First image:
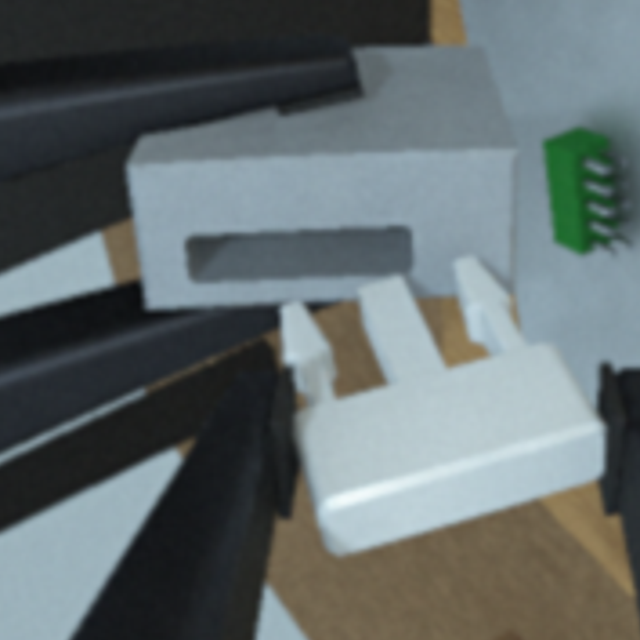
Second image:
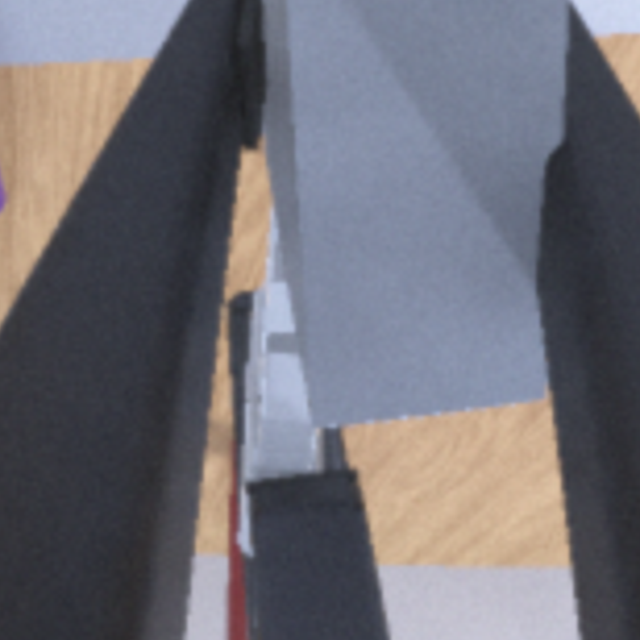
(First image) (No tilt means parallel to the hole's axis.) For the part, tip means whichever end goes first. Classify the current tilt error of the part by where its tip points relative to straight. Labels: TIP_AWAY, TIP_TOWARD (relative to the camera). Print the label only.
TIP_TOWARD
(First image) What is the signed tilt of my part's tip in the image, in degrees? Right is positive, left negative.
-13°
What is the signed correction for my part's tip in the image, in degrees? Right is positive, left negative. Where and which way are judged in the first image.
13°
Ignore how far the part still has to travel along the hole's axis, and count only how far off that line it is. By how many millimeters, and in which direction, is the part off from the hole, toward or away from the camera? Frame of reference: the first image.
6 mm away from the camera
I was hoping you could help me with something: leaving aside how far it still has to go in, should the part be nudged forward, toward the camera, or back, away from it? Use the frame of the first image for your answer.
forward
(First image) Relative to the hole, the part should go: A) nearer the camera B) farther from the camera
A
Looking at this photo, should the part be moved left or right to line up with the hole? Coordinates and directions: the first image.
It should be moved left.
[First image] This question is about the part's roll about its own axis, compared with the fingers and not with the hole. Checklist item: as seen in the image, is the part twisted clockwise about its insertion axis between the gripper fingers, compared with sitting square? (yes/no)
No
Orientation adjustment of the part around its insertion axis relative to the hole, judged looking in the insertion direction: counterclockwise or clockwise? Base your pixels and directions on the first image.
clockwise
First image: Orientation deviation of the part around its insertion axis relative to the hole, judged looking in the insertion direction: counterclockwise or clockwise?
counterclockwise
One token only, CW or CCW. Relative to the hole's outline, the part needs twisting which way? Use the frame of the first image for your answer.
CW
